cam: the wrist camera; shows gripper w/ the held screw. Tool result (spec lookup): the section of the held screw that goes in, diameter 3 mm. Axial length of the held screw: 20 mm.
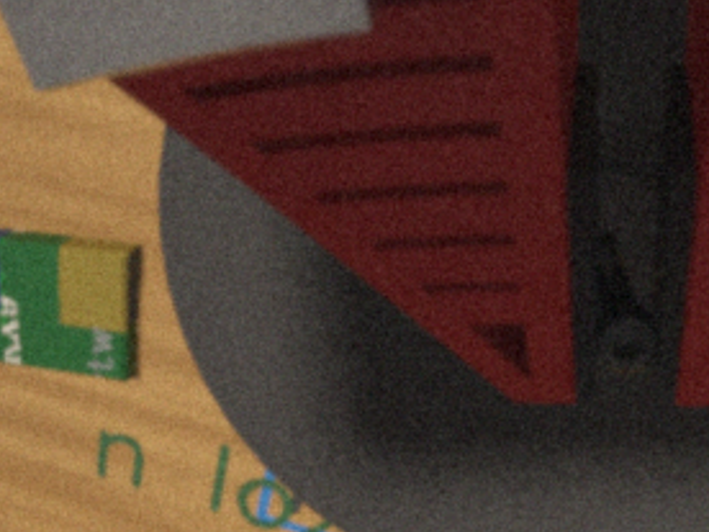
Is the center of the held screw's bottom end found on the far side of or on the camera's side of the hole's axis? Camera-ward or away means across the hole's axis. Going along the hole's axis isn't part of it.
Camera's side
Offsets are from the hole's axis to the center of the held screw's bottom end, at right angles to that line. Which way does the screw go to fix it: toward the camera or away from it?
Away from the camera, 5 mm.
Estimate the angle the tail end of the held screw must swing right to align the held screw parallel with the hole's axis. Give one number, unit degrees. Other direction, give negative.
-3
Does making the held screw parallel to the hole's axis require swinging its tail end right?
No
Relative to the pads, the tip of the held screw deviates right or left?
Left
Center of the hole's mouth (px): x=601, y=243
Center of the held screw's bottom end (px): x=605, y=258
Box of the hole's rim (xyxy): [586, 229, 617, 257]
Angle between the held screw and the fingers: 67°
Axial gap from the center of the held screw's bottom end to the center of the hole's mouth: 21 mm
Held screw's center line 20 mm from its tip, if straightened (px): x=612, y=348
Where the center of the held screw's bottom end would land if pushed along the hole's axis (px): x=601, y=199
